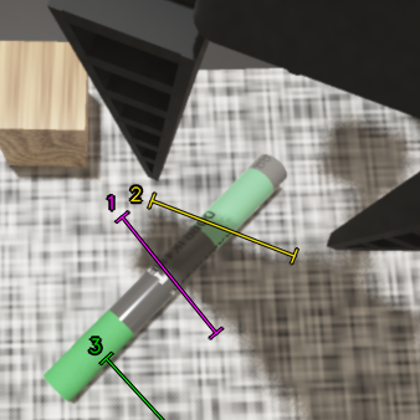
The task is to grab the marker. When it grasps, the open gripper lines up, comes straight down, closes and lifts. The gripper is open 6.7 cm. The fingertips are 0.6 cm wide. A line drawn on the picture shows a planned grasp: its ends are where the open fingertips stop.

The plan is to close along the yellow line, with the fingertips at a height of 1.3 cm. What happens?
It slips out of the fingers as they lift.
